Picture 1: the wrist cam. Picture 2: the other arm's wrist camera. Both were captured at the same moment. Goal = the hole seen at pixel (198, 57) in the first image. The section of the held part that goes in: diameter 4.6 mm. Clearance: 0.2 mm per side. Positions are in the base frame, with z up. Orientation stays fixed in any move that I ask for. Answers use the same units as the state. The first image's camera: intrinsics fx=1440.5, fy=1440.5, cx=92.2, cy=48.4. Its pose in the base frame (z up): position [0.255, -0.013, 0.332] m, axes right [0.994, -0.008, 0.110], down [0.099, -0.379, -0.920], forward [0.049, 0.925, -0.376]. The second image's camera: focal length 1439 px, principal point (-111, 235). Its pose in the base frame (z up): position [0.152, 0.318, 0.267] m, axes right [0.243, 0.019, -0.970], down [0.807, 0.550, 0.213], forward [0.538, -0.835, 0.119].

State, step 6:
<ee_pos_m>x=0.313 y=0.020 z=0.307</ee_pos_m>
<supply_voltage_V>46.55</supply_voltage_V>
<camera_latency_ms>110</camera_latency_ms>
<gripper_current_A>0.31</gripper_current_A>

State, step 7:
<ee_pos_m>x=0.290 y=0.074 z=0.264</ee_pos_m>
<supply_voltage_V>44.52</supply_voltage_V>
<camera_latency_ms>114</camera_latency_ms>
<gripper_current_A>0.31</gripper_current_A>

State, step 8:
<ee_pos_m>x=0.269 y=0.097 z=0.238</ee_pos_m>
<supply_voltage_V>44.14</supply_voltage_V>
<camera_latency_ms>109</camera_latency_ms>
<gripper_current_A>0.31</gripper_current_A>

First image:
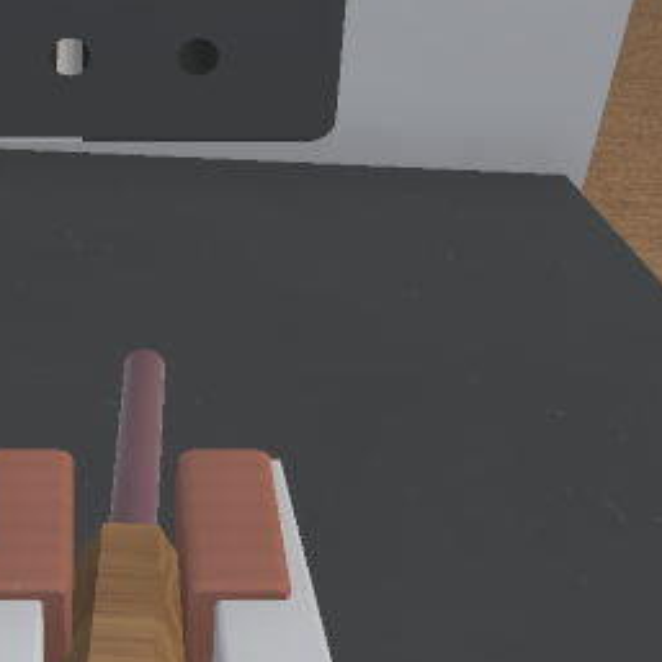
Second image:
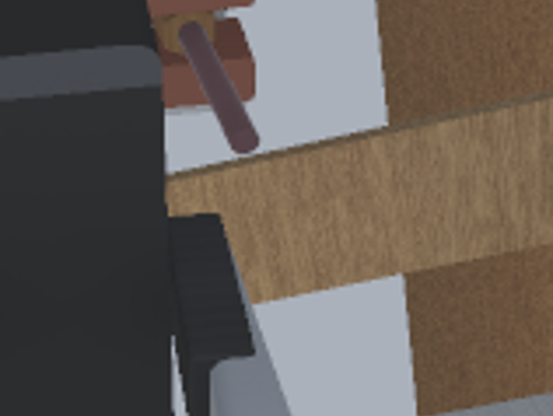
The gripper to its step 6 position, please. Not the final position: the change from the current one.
x=0.044 y=-0.077 z=0.069
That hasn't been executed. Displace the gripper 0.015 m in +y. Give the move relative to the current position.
x=0.000 y=0.015 z=0.000
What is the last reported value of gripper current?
0.31 A
